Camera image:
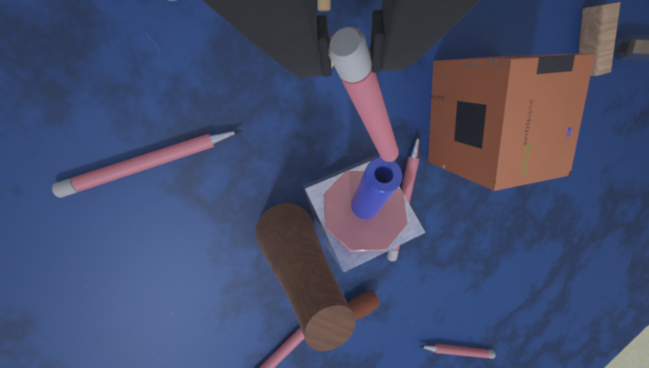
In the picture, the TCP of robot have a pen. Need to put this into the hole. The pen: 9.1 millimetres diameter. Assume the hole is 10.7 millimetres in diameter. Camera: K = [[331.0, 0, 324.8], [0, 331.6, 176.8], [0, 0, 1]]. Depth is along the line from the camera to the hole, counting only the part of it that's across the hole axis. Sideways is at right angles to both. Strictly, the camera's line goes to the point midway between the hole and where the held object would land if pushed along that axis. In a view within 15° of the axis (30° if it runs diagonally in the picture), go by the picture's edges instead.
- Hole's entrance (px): (383, 174)
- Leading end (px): (393, 162)
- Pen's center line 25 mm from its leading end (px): (388, 150)
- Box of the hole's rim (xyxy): [374, 165, 393, 183]
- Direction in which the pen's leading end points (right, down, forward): [0.29, 0.20, 0.94]
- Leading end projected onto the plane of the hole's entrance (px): (392, 163)
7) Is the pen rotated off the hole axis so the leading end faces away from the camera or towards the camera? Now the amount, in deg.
18 degrees away
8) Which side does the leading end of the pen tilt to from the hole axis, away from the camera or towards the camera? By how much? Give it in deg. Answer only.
18 degrees away
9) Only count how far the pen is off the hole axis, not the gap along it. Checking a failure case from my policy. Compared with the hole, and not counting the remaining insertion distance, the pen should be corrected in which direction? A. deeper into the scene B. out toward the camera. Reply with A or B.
B
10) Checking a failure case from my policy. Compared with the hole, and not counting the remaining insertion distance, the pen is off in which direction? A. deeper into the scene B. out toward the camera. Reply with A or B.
A
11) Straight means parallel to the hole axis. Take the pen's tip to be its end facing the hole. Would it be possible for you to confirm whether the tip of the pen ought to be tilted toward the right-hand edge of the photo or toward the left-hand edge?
It ought to be tilted toward the left-hand edge.
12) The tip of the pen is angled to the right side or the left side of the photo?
It is angled to the right side.
